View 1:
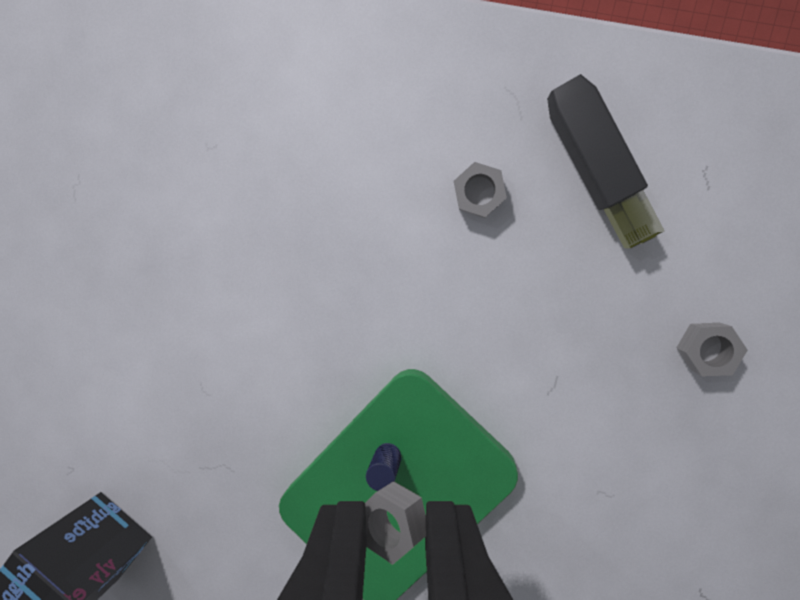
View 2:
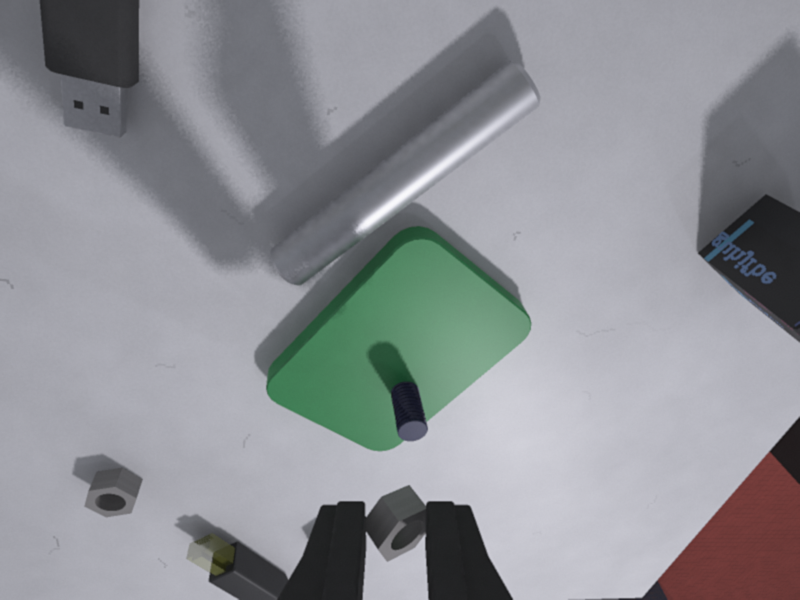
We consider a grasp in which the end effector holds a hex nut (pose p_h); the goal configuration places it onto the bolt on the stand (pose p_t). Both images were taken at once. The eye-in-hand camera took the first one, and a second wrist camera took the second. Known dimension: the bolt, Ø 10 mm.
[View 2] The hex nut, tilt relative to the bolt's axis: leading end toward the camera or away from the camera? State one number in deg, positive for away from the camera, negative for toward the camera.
-4.6

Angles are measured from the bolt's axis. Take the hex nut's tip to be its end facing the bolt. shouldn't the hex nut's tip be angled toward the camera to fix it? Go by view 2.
no

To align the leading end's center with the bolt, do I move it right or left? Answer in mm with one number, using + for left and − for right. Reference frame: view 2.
-10

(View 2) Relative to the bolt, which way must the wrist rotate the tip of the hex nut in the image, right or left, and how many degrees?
Right, 26.0 degrees

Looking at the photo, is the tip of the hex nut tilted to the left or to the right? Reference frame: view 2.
To the left.
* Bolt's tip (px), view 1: (380, 478)
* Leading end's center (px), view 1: (402, 515)
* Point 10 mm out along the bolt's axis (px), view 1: (374, 492)
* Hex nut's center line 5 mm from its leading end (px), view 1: (391, 522)
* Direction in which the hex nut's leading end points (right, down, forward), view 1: [0.56, -0.06, 0.83]
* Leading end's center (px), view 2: (389, 510)
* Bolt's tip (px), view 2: (412, 431)
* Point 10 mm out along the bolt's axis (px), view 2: (418, 457)
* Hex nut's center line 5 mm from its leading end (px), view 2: (399, 524)
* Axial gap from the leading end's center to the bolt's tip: 25 mm
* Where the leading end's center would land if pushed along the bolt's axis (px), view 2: (380, 438)
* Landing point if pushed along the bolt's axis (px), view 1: (411, 474)
